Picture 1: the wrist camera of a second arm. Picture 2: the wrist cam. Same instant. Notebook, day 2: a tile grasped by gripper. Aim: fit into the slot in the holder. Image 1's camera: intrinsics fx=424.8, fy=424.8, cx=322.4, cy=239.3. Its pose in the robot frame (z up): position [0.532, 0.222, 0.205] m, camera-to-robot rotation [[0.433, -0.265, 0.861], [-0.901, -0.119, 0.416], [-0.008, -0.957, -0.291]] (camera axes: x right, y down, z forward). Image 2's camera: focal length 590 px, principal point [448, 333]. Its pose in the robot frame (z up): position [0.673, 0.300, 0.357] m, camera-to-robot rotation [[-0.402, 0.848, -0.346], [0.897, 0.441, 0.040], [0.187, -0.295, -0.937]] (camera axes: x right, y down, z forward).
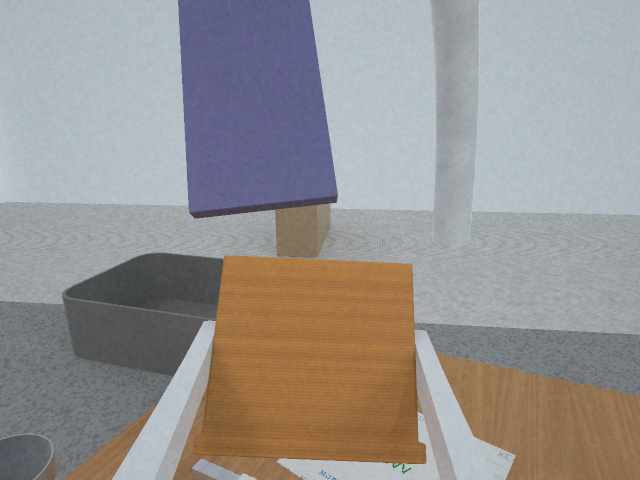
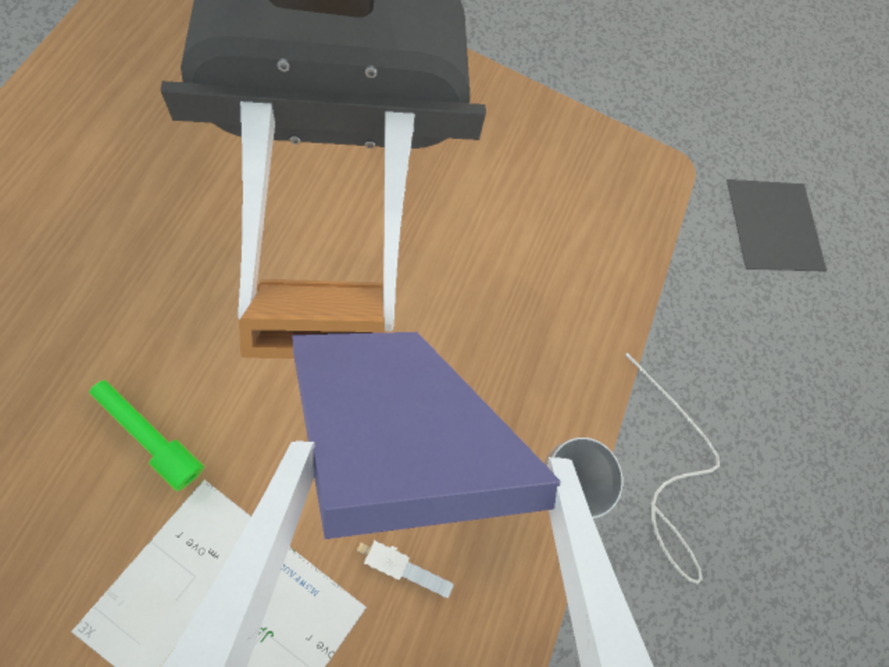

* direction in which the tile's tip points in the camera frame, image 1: [0.13, 0.96, -0.25]
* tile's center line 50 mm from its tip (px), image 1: [249, 46]
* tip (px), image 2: [356, 341]
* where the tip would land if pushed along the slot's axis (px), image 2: [357, 326]
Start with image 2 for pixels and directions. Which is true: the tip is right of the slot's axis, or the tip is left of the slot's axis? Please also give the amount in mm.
right, 14 mm
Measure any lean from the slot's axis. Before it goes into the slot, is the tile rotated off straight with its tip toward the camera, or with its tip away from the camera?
It's rotated with its tip away from the camera.
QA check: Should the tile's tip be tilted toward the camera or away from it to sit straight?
The tip should be tilted 6.8° toward the camera.
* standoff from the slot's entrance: 14 mm
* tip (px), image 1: [265, 207]
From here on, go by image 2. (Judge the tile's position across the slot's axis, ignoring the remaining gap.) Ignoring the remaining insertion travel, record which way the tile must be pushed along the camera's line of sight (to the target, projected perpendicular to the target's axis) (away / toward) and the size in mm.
Away, 7 mm
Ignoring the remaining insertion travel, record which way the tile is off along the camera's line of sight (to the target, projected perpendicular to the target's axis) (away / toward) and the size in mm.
Toward, 7 mm
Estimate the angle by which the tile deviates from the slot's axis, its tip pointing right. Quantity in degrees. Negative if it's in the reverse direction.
-8.8
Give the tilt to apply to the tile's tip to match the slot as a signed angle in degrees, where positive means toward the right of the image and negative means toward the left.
+8.8°
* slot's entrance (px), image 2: [313, 339]
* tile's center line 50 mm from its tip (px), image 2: [388, 399]
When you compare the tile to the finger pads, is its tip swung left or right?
left
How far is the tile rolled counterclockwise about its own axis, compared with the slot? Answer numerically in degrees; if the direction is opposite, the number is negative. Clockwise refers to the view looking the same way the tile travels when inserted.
0.0
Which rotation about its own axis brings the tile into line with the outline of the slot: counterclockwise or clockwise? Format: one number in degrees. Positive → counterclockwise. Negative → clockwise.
0.0
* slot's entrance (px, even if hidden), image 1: [318, 267]
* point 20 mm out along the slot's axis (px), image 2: [306, 363]
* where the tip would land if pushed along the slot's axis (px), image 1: [260, 259]
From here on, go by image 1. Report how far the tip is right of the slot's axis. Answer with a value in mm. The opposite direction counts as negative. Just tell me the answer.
-15
